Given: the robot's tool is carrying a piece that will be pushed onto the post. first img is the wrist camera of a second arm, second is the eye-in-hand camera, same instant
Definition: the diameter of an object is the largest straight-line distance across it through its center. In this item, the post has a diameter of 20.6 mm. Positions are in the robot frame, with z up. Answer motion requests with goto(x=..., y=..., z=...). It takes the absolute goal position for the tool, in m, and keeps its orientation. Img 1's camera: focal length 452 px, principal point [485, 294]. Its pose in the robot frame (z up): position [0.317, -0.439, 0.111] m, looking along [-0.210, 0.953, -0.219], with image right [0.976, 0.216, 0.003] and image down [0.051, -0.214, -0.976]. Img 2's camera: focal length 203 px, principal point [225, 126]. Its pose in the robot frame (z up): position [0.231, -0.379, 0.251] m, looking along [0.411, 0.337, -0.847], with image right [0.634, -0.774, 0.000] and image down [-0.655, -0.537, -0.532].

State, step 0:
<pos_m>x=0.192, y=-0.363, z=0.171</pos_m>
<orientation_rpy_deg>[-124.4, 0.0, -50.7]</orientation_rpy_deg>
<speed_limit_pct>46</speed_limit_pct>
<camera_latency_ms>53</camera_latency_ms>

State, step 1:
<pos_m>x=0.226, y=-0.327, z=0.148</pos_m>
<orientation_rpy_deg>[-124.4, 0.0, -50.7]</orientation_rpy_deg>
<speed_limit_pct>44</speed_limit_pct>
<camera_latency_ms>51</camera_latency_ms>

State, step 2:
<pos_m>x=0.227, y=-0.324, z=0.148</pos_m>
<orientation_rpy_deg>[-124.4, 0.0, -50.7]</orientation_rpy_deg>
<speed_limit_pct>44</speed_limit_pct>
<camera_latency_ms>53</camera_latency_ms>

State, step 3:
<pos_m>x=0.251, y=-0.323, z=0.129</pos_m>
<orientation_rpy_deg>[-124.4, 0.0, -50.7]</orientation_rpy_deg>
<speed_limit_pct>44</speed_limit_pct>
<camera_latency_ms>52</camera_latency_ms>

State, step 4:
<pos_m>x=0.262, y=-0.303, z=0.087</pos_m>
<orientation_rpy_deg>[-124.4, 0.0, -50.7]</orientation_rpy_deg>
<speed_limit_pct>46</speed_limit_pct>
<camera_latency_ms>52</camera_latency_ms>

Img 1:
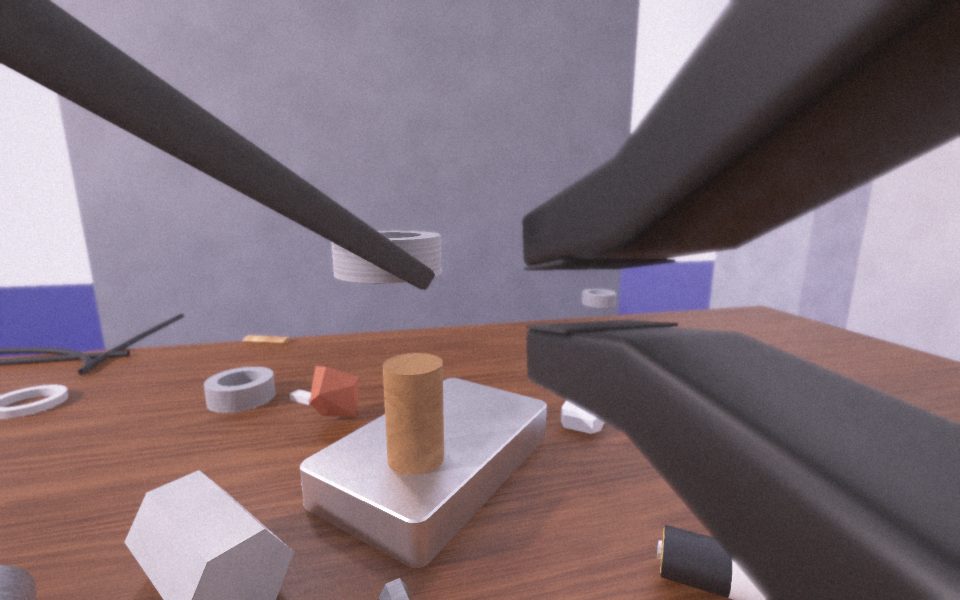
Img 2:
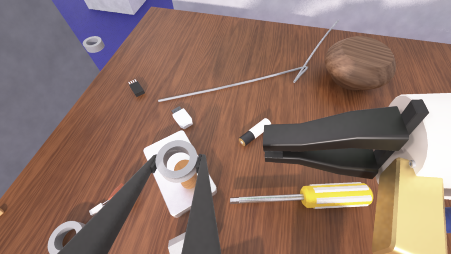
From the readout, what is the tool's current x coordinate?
0.262 m
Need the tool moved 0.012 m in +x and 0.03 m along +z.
goto(x=0.274, y=-0.303, z=0.117)
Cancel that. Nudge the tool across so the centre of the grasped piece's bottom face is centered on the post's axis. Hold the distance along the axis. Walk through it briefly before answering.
Now at x=0.262, y=-0.303, z=0.087
Move by x=0.004, y=0.007, z=0.000
x: 0.262 + 0.004 = 0.266
y: -0.303 + 0.007 = -0.296
z: 0.087 + 0.000 = 0.087
Answer: goto(x=0.266, y=-0.296, z=0.087)
